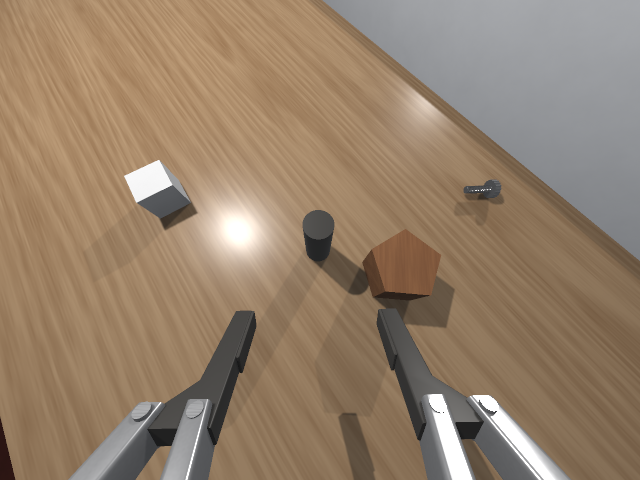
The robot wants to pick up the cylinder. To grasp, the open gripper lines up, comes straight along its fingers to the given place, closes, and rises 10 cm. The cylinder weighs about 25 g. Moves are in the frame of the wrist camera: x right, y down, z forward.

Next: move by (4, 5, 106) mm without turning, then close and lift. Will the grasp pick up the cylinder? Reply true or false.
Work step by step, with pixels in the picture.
Open fingertips: (292, 284) and (353, 283)
Their height above the table: 5 mm
Way in: clear.
Between the pads: nothing. They close 28 mm to the side of it.
Answer: false
